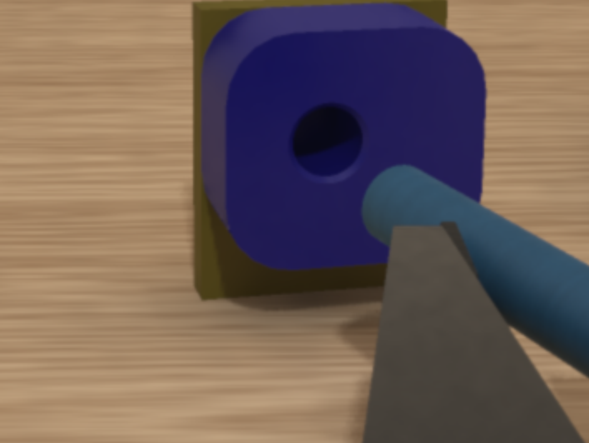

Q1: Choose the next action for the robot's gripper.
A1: Tilt the held dowel's back end 13.3 degrees to the left, pivoting on its tip. Move the held dowel 1 mm to the left. Then guide it straight in.

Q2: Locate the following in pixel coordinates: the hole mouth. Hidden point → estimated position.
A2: (329, 143)

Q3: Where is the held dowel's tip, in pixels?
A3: (397, 203)

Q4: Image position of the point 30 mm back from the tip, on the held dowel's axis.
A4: (556, 301)

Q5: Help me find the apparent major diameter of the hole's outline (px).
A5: 73 px

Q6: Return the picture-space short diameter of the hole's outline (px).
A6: 67 px

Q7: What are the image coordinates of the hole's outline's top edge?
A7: (329, 108)

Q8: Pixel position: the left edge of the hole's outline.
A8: (293, 145)

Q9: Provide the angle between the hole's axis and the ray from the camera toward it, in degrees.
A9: 22.3 degrees

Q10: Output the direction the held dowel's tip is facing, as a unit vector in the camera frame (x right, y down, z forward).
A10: [-0.43, -0.26, 0.87]

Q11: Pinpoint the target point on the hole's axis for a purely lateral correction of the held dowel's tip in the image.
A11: (389, 204)

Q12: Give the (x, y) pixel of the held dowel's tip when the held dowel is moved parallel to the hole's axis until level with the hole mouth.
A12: (336, 142)
